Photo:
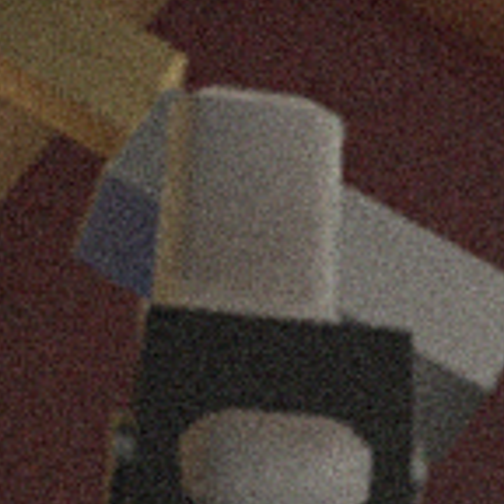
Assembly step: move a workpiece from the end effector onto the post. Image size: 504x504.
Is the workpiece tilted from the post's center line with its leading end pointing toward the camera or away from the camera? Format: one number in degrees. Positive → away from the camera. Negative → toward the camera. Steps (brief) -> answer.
If it were straight, the workpiece would be seen about 79° from end-on
It's seen about 79° from end-on
Its tail end leans 79 - 79 = 0°
Answer: 0
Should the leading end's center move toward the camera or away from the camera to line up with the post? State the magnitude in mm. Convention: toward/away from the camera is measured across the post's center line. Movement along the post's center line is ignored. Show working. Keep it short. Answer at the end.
Leading end at [128, 169], post at [158, 116]
Gap along the axis ≈ 0.2 mm
Pushed straight on, it lands at [127, 169]
Its miss has a component of 0.2 px toward the camera
Scale that way ≈ 2.02 px/mm
Offset = 0.2 / 2.02 = 0.1 mm
Answer: away, 0.1 mm
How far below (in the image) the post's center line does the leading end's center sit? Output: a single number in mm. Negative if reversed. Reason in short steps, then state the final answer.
Leading end at [128, 169], post at [158, 116]
Gap along the axis ≈ 0.2 mm
Pushed straight on, it lands at [127, 169]
Its miss has a component of 61.3 px down in the image
Scale that way ≈ 10.83 px/mm
Offset = 61.3 / 10.83 = 5.7 mm
Answer: 5.7
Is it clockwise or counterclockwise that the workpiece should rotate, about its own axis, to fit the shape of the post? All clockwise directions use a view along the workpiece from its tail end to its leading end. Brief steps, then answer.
Across its leading end, its midline runs from [73, 248] to [180, 96]
Matched to the post, that would run from [73, 251] to [181, 93]
So it's rolled about 5° clockwise
Answer: counterclockwise
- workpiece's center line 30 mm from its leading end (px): [413, 334]
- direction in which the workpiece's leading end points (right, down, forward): [-0.87, -0.49, 0.05]
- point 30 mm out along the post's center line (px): [442, 279]
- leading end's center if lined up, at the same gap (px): [159, 117]
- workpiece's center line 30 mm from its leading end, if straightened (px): [413, 334]
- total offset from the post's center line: 5.7 mm
